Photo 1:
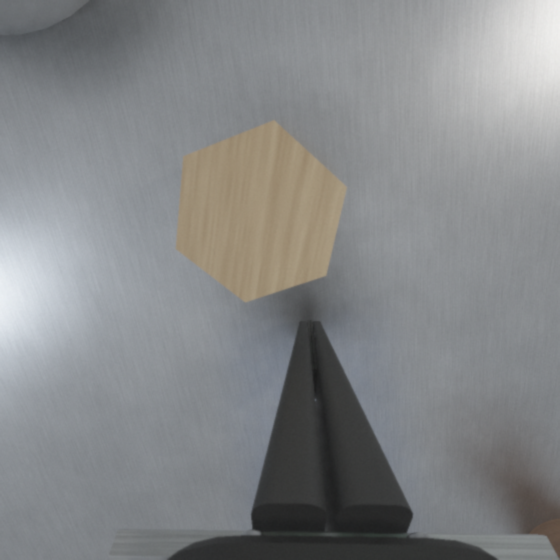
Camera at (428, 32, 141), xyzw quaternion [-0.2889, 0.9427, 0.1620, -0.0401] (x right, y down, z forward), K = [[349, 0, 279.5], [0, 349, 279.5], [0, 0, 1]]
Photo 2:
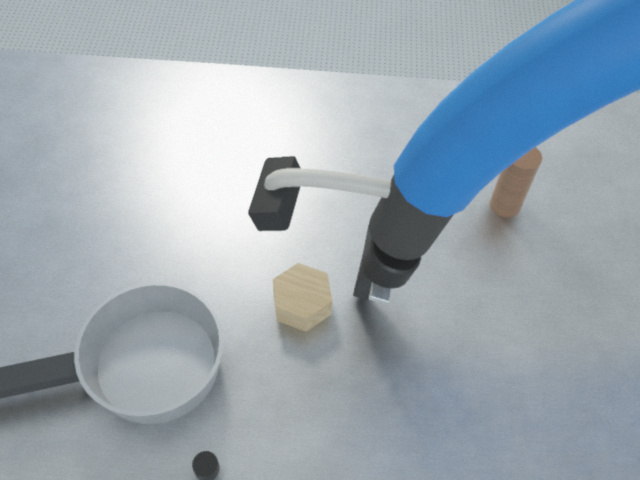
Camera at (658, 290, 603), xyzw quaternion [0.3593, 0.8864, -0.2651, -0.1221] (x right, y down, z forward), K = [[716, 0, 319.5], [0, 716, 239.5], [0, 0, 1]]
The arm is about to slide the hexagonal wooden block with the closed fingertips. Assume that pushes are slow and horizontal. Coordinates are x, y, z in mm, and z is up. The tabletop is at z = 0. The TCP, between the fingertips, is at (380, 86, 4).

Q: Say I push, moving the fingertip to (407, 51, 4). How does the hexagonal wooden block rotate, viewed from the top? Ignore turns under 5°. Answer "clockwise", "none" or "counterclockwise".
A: counterclockwise

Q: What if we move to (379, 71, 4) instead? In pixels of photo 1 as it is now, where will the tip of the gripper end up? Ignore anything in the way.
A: (331, 308)

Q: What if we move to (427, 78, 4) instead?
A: (225, 260)

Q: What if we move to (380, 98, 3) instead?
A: (293, 352)

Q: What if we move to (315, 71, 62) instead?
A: (525, 497)
